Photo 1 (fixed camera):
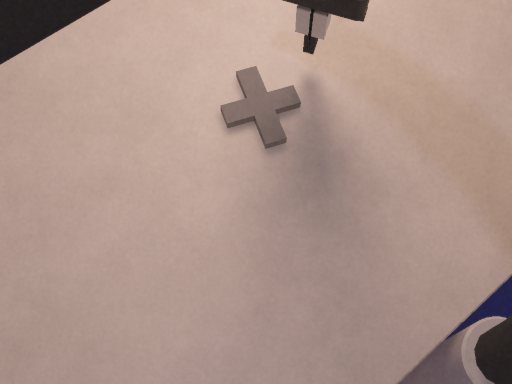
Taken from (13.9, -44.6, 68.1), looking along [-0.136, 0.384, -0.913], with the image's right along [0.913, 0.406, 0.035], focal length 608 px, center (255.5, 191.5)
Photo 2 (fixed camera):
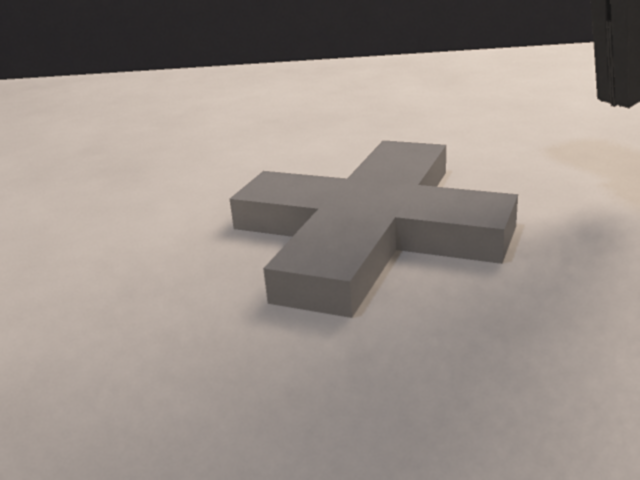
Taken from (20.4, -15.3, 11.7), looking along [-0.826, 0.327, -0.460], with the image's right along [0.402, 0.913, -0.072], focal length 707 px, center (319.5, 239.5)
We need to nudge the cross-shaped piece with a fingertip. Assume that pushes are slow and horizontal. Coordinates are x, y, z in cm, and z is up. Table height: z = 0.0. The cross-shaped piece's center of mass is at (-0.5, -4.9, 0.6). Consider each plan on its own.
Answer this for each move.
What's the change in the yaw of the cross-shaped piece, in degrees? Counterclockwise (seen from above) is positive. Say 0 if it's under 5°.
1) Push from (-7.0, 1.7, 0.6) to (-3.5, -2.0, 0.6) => 0
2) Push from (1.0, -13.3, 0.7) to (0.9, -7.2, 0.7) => 18
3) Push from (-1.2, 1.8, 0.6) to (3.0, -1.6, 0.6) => -24
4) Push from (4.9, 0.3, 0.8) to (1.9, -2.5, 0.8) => 0
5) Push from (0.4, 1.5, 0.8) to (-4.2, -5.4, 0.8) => 49
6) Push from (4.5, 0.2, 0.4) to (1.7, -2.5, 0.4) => 0
